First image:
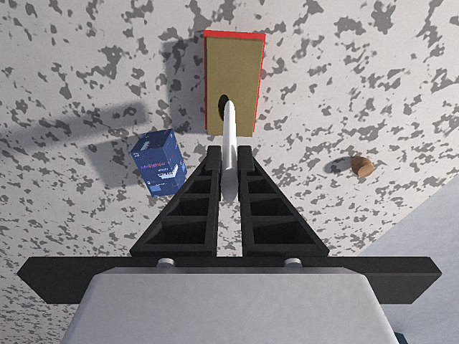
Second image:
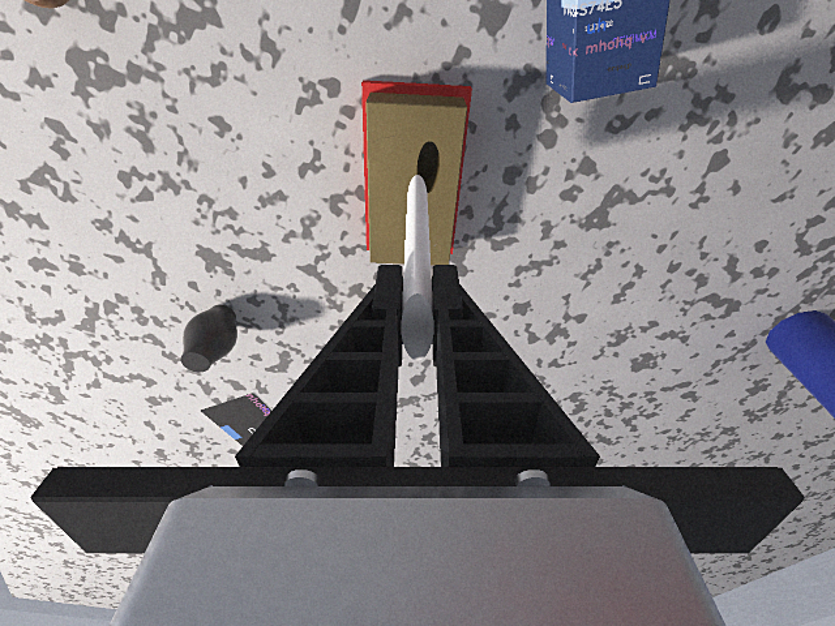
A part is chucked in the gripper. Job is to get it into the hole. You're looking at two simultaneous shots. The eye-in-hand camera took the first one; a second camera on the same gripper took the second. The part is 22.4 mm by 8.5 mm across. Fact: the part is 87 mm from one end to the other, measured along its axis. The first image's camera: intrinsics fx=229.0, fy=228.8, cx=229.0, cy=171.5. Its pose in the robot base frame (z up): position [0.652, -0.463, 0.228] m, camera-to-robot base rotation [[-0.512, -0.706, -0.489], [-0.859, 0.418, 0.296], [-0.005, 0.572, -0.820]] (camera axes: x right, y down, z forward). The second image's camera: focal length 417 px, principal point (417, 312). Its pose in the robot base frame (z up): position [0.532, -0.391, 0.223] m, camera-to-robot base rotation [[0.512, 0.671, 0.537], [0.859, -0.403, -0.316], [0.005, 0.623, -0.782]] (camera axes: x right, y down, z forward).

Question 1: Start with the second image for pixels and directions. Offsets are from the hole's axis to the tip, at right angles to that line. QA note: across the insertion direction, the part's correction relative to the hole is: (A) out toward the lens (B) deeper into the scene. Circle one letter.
A
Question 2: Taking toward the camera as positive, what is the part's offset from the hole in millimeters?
-4.3 mm
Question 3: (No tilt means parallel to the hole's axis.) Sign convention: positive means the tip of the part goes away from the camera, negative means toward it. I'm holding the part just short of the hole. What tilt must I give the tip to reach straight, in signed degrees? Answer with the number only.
-2
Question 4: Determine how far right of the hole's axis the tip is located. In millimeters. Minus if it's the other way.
-5.5
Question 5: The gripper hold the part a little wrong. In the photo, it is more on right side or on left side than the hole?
Left side
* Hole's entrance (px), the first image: (223, 108)
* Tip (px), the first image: (229, 114)
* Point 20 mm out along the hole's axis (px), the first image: (223, 116)
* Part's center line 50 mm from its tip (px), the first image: (229, 146)
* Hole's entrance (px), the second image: (428, 168)
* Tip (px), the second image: (417, 201)
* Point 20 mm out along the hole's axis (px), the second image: (429, 184)
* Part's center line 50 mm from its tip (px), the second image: (417, 258)
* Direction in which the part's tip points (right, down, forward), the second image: [0.00, -0.60, 0.80]
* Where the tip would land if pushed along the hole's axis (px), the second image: (417, 177)
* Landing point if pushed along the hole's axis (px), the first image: (229, 103)
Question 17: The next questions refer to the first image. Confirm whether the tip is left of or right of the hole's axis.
Right
